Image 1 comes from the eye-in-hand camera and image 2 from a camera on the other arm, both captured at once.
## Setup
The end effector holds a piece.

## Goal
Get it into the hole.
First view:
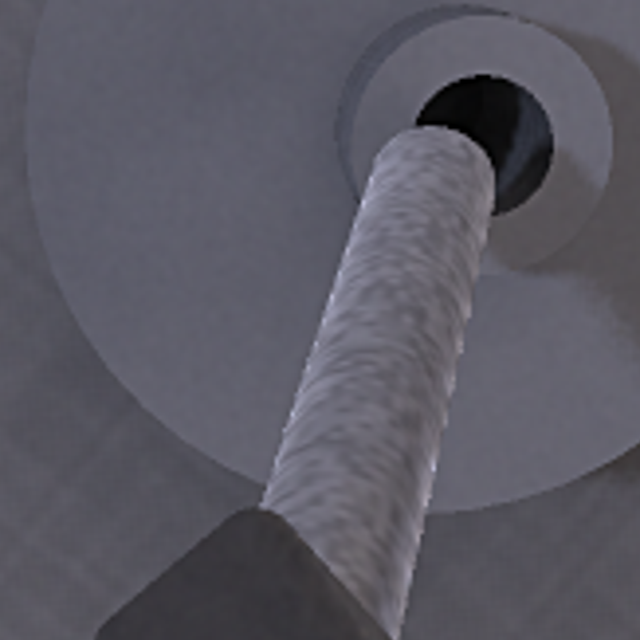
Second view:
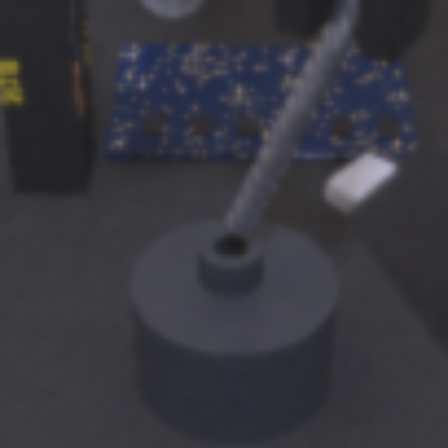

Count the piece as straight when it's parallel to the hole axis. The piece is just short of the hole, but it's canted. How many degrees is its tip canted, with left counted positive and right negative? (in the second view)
+20°
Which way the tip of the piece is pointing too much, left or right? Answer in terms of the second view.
It points too much to the left.
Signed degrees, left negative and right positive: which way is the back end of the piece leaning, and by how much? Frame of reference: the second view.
+20°
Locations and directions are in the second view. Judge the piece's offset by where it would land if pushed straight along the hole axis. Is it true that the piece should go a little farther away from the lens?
Yes
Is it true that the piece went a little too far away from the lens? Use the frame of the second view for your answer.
No
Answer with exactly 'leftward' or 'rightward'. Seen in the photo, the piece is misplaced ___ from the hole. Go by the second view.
rightward
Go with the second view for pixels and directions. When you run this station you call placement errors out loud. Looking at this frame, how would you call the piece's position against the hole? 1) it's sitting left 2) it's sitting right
2
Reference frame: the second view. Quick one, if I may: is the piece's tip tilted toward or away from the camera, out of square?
Away
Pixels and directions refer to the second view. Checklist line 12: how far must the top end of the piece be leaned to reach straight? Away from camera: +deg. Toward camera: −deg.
8°
